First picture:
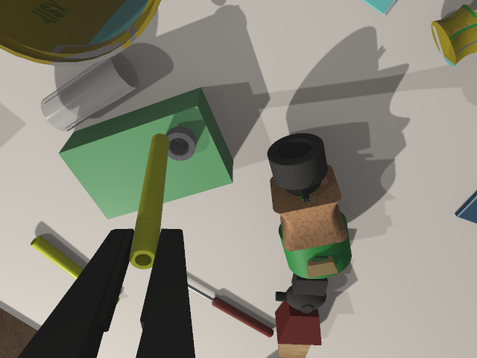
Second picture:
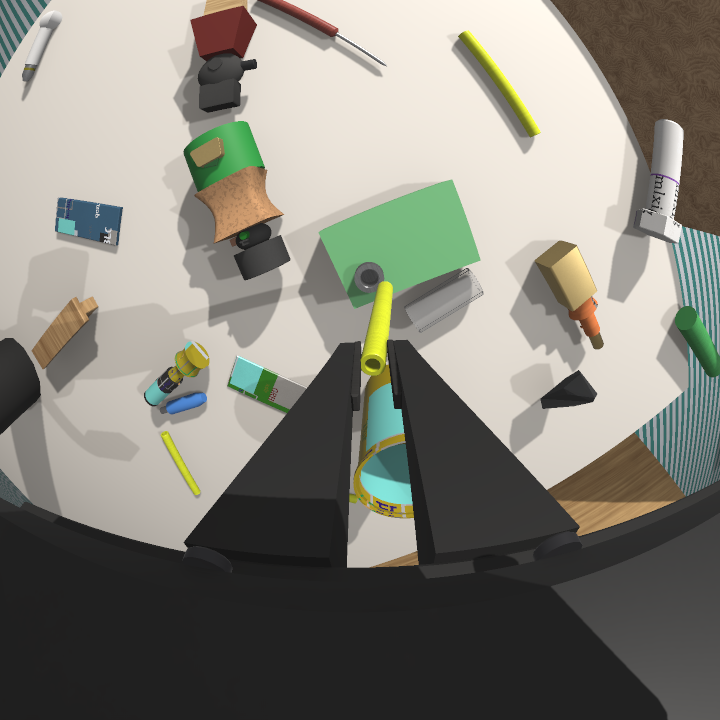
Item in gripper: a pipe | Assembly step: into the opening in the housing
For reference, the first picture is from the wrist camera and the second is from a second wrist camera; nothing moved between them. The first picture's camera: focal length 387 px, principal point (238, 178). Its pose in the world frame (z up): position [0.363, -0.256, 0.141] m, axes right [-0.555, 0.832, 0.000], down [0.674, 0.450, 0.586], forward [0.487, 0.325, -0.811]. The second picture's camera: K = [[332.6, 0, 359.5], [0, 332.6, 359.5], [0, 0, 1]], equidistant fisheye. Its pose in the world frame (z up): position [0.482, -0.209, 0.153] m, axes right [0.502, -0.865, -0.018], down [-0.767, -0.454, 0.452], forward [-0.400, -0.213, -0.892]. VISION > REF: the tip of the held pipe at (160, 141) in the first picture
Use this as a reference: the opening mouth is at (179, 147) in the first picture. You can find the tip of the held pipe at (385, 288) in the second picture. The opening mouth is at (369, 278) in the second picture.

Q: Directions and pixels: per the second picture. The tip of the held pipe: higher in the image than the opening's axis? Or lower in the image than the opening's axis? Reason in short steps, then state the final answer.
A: Tip at (385, 288), opening at (369, 278)
Gap along the axis ≈ 3.2 mm
Pushed straight in, it lands at (384, 287)
Its miss has a component of 8.4 px down in the image
Scale that way ≈ 1.99 px/mm
Offset = 8.4 / 1.99 = 4.2 mm
Answer: Lower

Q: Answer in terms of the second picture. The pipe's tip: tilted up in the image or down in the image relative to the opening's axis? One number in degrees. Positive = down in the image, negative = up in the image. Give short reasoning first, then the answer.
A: Tip at (385, 288)
50 mm back along its center line: (377, 333)
If it were straight, that would be at (392, 326)
The difference has a component of 7.9 px down in the image
At about 2.73 px/mm, that's 7.9 / 2.73 = 2.9 mm
Its rear end leans asin(2.9 / 50) = 3° that way, so its tip points up in the image
Answer: -3

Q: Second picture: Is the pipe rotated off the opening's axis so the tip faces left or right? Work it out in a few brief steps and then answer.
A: Tip at (385, 288)
50 mm back along its center line: (377, 333)
If it were straight, that would be at (392, 326)
The difference has a component of 14.7 px left
At about 2.93 px/mm, that's 14.7 / 2.93 = 5.0 mm
Its rear end leans asin(5.0 / 50) = 6° that way, so its tip points right
Answer: Right
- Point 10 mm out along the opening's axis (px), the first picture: (176, 159)
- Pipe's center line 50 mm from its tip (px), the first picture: (150, 213)
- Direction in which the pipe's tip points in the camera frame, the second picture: [0.12, -0.50, 0.86]
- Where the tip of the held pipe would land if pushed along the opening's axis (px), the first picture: (161, 137)
